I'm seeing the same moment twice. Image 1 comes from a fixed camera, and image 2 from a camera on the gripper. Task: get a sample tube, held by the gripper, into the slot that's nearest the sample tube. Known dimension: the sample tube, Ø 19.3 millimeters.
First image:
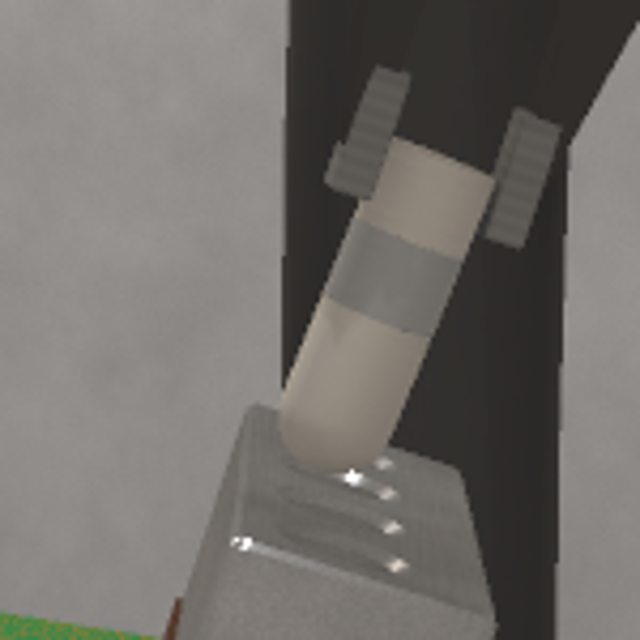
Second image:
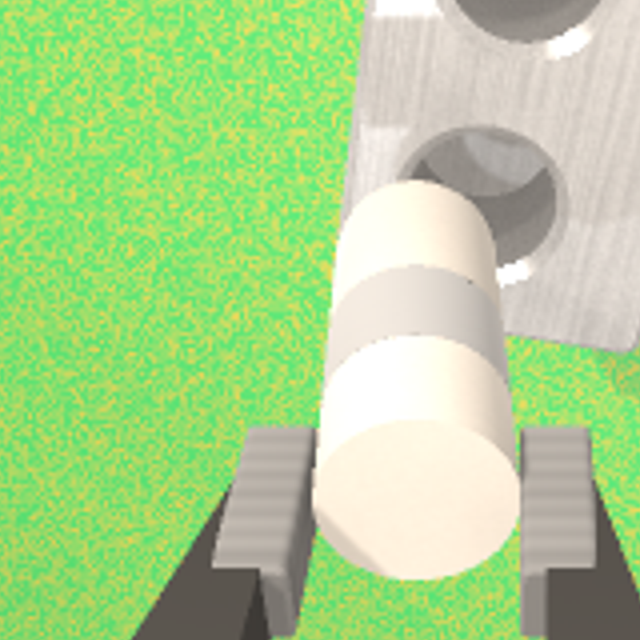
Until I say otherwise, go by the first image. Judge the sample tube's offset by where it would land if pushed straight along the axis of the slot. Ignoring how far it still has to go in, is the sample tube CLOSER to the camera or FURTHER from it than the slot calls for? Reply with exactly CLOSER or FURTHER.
FURTHER
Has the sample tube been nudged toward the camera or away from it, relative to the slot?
Away from it
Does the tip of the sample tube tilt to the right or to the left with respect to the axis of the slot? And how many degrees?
4 degrees left
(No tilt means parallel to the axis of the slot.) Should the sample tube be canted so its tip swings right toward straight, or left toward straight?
Right
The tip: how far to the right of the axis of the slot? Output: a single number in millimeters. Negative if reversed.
-8.5
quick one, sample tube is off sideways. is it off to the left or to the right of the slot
to the left
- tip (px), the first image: (315, 468)
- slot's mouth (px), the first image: (342, 548)
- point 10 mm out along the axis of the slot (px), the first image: (361, 491)
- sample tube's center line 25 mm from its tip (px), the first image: (371, 329)
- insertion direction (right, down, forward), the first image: [-0.32, 0.93, 0.19]
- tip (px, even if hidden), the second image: (416, 224)
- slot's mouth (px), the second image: (481, 209)
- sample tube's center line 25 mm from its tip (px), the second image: (417, 329)
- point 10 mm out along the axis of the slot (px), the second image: (479, 245)
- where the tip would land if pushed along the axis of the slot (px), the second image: (421, 186)
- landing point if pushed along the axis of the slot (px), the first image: (294, 530)
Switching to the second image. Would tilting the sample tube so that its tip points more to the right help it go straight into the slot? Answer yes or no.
yes
